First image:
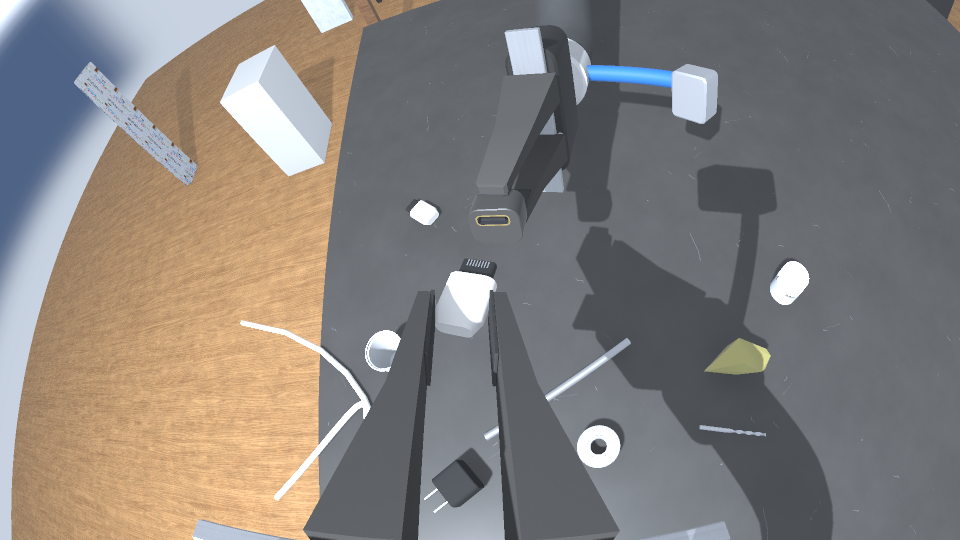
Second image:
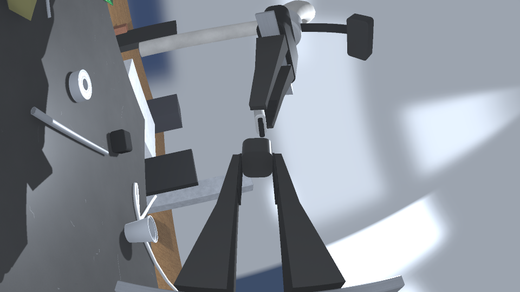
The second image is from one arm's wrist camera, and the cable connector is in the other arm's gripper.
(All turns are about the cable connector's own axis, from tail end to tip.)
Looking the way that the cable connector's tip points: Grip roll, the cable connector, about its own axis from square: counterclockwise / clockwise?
Counterclockwise
